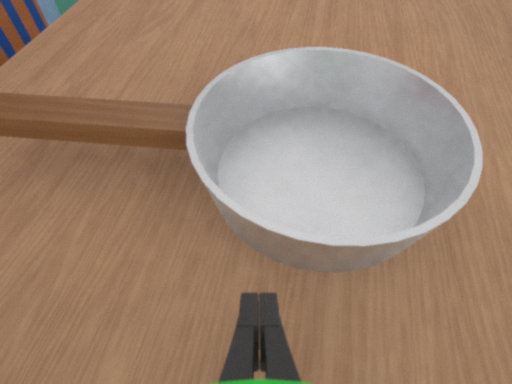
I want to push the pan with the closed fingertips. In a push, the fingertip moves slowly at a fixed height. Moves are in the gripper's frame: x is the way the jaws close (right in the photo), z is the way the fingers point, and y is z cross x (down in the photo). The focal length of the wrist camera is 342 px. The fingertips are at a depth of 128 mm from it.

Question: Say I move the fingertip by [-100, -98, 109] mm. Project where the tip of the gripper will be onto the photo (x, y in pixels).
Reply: [101, 85]

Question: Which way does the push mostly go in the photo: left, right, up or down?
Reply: up

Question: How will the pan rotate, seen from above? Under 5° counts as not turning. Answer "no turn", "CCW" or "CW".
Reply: CW

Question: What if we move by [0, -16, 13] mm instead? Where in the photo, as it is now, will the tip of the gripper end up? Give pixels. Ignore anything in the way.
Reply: [258, 259]

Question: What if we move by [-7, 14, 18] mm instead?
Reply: [243, 321]

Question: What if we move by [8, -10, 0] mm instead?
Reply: [279, 288]

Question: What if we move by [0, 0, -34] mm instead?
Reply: [259, 376]
